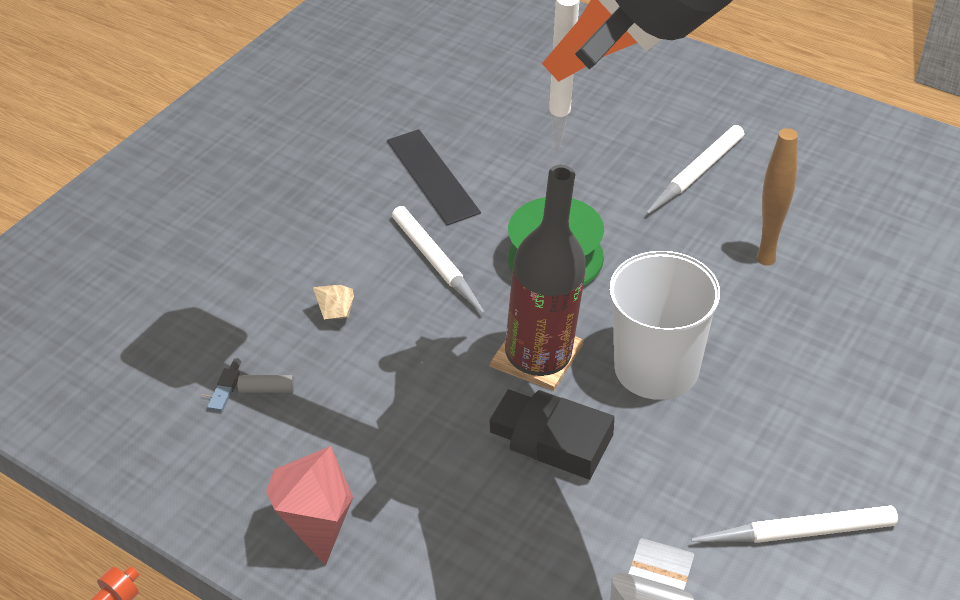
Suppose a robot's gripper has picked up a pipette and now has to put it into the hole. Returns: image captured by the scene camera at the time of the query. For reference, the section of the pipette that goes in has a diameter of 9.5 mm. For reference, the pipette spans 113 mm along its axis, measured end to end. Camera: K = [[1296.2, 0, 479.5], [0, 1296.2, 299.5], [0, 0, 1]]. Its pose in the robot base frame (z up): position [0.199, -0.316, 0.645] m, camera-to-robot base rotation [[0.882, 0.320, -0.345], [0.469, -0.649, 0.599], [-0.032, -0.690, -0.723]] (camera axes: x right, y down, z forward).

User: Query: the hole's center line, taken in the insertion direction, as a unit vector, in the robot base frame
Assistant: [-0.09, 0.00, -1.00]
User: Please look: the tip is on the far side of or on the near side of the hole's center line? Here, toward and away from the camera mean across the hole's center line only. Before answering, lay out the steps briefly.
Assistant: Tip at [556, 151], hole at [561, 173]
Gap along the axis ≈ 0.2 mm
Pushed straight in, it lands at [556, 151]
Its miss has a component of 21.1 px to the far side
Scale that way ≈ 1.27 px/mm
Offset = 21.1 / 1.27 = 16.6 mm
=> Far side
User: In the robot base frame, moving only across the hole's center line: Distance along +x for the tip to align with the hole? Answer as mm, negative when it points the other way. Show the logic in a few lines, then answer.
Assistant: Move right ≈ 4.2 mm, along [0.93, 0.35, -0.09]
Move to the far side ≈ -16.7 mm, along [-0.35, 0.94, 0.03]
x: 4.2 × 0.93 + -16.7 × -0.35 = 9.8 mm
=> 9.8
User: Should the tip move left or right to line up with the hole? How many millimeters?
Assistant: Right, 4.2 mm
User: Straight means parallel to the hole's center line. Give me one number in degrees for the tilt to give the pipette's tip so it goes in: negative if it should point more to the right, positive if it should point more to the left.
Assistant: +2°
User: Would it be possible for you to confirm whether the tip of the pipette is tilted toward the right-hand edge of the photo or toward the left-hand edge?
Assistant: It is tilted toward the right-hand edge.
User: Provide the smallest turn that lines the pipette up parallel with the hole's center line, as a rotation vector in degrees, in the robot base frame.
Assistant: [-8, -1, 1]
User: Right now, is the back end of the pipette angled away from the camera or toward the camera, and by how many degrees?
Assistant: Toward the camera, 8 degrees
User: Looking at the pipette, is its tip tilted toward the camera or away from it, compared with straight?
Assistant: away
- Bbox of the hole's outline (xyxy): [552, 167, 571, 180]
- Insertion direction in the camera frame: [-0.05, 0.66, 0.75]
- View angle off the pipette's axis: 40°
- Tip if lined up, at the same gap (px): [562, 173]
